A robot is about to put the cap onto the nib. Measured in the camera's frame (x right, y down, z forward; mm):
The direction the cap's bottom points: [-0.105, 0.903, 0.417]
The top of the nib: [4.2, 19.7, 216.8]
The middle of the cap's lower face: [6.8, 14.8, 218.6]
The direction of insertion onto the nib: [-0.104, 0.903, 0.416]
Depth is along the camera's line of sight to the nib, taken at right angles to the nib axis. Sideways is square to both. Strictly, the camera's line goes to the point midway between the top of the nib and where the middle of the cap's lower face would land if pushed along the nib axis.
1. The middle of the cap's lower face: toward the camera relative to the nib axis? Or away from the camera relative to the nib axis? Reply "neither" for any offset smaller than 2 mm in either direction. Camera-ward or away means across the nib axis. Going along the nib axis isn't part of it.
away

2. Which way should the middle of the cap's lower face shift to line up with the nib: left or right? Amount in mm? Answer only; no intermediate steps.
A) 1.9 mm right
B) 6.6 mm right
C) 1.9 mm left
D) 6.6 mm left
C

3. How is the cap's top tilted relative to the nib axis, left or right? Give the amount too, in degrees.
0°
